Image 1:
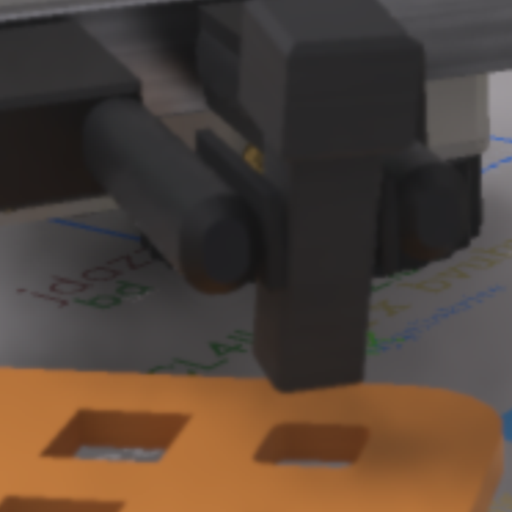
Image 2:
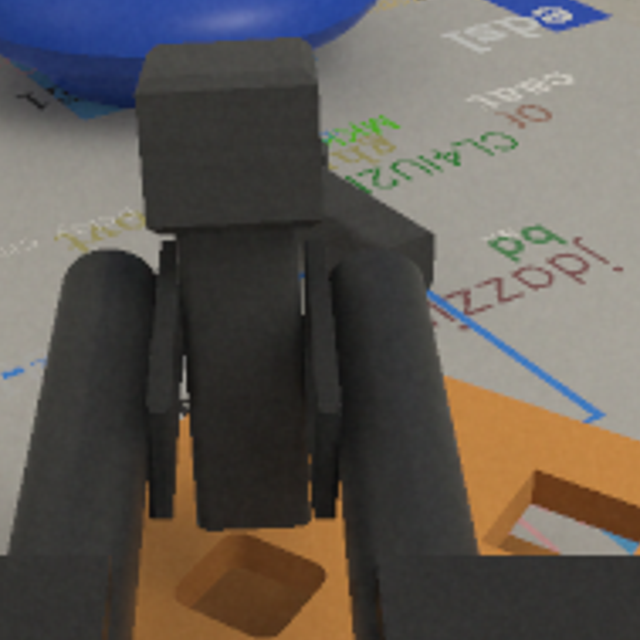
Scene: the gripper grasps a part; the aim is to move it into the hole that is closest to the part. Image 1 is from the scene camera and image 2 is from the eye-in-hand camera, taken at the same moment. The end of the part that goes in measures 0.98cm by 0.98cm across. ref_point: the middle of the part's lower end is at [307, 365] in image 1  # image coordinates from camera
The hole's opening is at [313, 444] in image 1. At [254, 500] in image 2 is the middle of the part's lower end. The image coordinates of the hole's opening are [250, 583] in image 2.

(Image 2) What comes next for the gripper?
Swing the part's tail end 3° to the right and 11° nearer to the camera, pivoting on its tip. Roll it 33° clockwise, as seen from its tail end. Shift the part 0.6 mm nearer to the camera. Then push it straight in.
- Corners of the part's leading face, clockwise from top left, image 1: [248, 348], [336, 337], [367, 383], [277, 395]
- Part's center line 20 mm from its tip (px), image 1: [319, 193]
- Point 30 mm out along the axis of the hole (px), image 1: [300, 172]
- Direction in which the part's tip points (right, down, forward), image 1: [-0.10, 0.90, 0.42]
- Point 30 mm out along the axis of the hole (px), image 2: [248, 302]
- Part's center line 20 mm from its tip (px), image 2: [241, 287]
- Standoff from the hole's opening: 9.2 mm
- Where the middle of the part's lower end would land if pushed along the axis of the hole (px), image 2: [254, 579]
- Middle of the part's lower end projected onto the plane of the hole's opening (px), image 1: [311, 446]
